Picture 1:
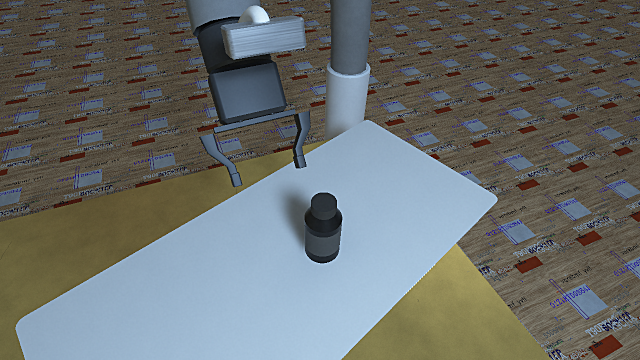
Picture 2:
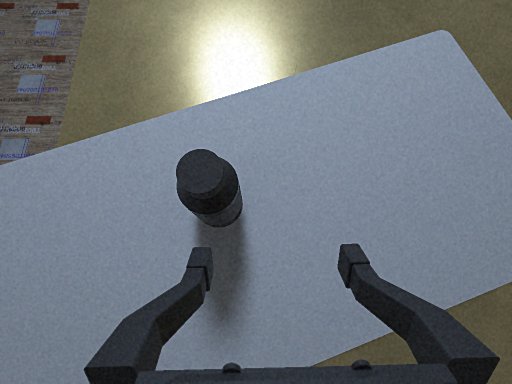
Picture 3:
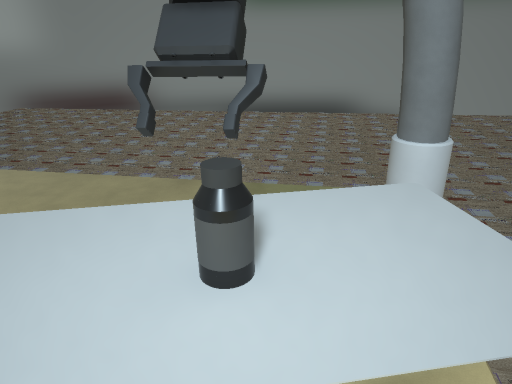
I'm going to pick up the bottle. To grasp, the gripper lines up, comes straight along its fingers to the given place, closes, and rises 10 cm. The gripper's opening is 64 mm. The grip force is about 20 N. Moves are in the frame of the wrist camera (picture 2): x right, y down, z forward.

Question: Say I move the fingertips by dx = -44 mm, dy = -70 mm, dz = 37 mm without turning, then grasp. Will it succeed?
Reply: No

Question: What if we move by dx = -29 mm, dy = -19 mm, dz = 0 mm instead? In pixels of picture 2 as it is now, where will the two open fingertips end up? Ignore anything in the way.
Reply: [155, 222] and [281, 219]

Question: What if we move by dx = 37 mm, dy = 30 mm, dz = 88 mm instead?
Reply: [273, 267] and [349, 266]
